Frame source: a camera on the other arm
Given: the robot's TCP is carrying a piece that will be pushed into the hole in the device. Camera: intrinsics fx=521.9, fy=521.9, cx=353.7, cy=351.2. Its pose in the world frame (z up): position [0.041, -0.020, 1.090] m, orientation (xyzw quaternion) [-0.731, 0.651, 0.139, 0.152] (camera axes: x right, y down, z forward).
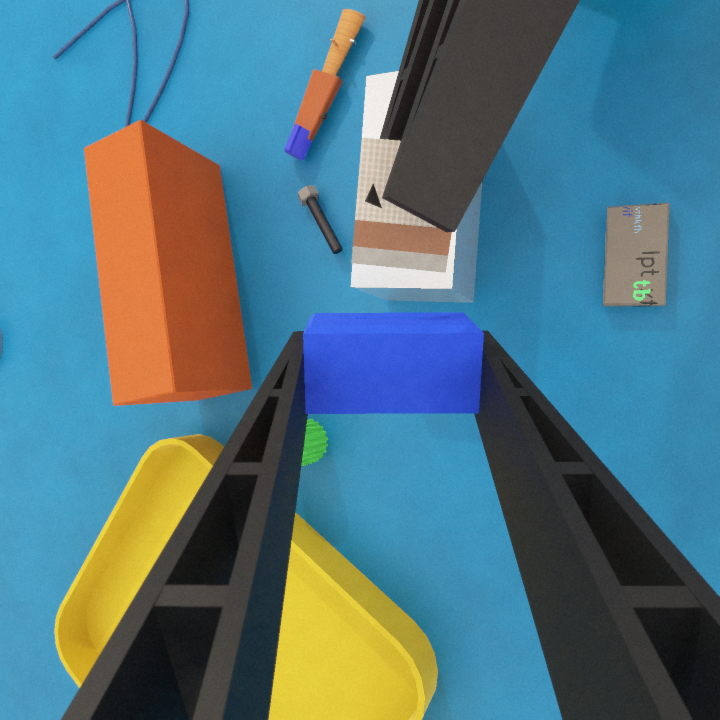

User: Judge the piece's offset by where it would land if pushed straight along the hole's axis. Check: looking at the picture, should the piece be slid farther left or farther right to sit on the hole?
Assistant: Farther right
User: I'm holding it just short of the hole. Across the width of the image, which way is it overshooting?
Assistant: To the left.
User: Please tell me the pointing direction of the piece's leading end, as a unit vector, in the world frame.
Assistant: [-0.93, 0.13, -0.35]
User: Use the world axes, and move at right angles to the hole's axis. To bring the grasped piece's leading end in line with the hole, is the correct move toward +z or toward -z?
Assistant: -z
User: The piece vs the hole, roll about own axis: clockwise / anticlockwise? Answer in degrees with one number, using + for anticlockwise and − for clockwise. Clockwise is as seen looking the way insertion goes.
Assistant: -3.4
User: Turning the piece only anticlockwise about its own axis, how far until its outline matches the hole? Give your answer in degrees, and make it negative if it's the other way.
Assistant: 3.4
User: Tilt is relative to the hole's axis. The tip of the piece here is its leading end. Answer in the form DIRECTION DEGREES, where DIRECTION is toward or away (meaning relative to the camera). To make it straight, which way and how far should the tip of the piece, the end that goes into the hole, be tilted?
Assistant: toward 6.0
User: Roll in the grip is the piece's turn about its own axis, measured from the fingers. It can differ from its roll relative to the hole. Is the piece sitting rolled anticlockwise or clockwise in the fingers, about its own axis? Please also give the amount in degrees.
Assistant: clockwise, 25.2°
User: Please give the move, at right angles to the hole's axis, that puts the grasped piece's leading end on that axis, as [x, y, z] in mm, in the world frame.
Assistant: [1.1, -0.3, -3.6]
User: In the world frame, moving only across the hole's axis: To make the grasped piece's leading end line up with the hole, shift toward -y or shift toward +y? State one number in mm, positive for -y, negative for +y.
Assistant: 0.3
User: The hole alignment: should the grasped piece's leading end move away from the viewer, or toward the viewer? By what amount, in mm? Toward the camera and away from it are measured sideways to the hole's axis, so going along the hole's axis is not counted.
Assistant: away, 3.4 mm
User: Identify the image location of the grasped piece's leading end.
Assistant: (398, 267)
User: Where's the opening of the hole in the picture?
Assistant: (403, 317)
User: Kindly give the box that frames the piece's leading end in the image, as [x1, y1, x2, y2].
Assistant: [353, 262, 444, 272]
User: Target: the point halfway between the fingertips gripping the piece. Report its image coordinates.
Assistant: (406, 216)
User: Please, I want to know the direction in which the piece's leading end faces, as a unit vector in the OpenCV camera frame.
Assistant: [-0.08, 0.92, 0.37]
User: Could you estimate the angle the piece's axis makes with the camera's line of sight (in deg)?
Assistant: 77.6°
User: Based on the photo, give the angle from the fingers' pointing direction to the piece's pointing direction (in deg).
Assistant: 25.3°
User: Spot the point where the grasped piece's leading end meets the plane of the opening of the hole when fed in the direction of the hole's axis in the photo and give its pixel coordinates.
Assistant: (397, 320)
